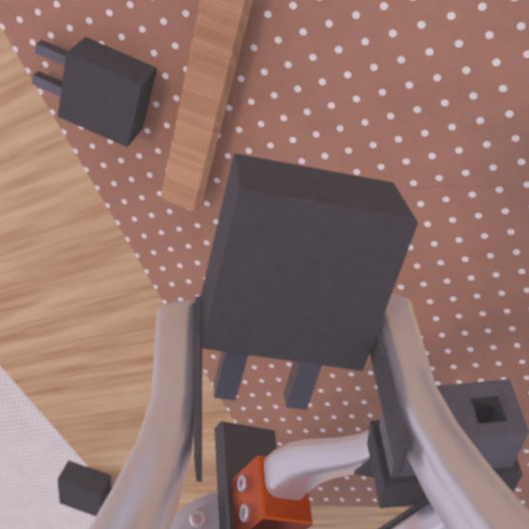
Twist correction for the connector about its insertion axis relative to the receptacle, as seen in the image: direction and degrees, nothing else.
counterclockwise 2°

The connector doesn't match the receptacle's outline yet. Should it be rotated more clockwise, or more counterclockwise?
It should be rotated more counterclockwise.

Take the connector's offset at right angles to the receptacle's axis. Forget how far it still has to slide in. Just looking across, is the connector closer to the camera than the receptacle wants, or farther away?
closer

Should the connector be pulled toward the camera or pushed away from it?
pushed

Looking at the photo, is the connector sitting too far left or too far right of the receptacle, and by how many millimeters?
Too far left, 32.6 mm

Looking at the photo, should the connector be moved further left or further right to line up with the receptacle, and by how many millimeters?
Further right, 32.6 mm

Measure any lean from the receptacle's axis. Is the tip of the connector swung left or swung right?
It's swung left.

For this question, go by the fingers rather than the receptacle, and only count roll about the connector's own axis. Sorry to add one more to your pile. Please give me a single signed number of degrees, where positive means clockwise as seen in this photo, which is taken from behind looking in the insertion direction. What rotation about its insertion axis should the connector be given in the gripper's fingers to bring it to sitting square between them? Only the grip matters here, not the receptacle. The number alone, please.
2

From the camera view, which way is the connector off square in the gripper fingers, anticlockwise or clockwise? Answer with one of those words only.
anticlockwise

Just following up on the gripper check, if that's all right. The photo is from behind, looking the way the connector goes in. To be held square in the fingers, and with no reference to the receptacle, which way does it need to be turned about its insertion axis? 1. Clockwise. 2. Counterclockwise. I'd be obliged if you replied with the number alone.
1

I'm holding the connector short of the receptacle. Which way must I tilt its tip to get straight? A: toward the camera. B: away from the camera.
B

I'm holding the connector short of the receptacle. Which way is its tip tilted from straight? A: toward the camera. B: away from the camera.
A
